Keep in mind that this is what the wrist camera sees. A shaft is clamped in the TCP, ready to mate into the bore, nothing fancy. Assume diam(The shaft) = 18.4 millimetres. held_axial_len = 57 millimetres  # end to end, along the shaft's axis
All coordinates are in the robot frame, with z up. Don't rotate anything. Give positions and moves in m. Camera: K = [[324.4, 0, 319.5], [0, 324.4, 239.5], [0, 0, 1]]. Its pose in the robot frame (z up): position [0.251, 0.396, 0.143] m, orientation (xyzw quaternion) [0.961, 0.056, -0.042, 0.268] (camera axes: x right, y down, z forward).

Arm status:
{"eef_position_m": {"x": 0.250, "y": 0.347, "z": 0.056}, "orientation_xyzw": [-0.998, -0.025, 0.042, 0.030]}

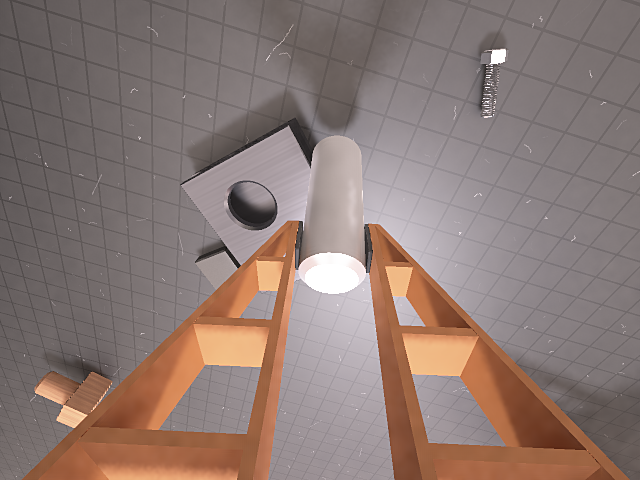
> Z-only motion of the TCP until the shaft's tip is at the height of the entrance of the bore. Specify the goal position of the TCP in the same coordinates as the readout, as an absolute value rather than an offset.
{"x": 0.250, "y": 0.347, "z": 0.052}
